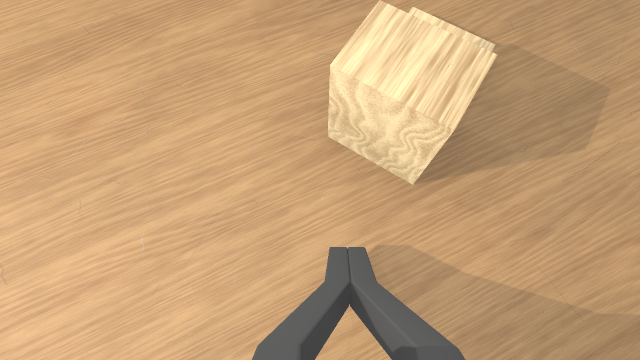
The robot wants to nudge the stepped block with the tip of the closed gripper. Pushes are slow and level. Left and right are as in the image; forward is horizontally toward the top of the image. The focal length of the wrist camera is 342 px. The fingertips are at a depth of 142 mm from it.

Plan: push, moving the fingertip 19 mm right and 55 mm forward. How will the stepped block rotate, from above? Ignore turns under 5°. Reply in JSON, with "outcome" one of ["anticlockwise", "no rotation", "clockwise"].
{"outcome": "no rotation"}

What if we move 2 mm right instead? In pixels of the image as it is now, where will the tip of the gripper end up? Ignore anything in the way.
[351, 259]

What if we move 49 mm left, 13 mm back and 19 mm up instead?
[210, 291]

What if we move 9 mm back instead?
[347, 280]

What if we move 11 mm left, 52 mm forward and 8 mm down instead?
[319, 153]
